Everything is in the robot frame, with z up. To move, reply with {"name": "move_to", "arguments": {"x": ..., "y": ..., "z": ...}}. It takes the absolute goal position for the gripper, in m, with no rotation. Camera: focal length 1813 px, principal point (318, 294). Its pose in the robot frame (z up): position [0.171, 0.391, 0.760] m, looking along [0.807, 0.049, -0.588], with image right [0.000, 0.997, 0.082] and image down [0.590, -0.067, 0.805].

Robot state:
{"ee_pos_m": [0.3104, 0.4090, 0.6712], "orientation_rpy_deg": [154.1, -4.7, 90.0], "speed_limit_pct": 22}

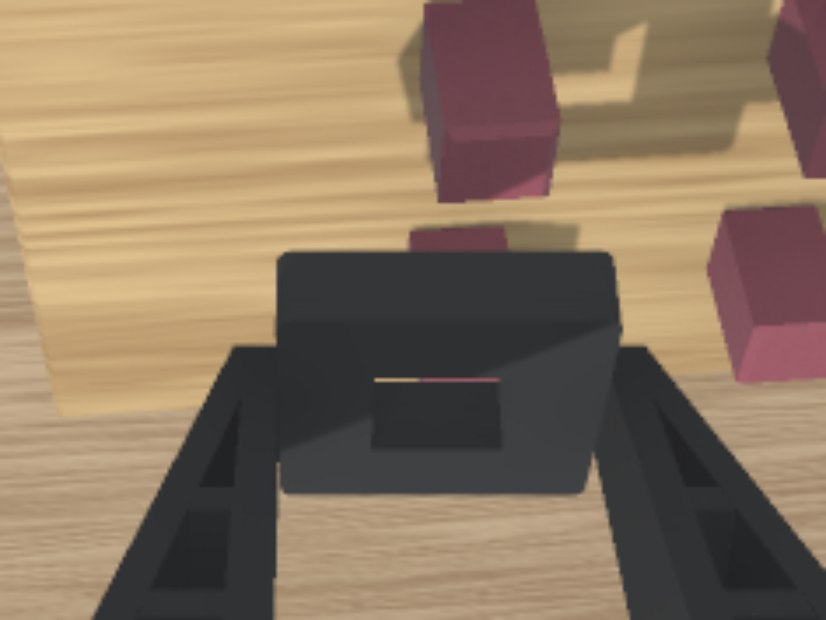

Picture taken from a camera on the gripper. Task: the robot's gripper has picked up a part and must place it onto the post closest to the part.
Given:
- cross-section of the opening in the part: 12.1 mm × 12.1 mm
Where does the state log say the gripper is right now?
[0.3104, 0.4090, 0.6712]

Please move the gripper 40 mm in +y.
{"name": "move_to", "arguments": {"x": 0.3104, "y": 0.4490, "z": 0.6712}}
